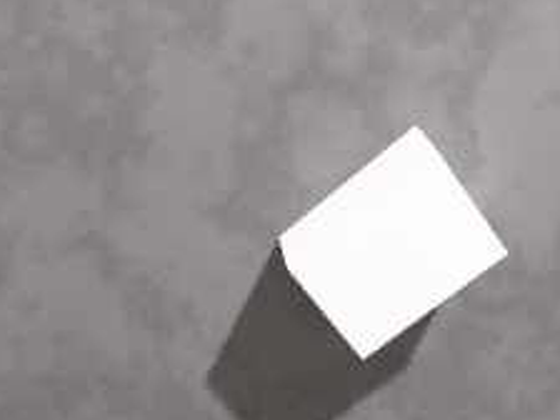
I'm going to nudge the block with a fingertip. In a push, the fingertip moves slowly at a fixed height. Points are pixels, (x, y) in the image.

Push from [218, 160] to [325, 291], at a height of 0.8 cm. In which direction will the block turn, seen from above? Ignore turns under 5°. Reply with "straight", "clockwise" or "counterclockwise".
counterclockwise
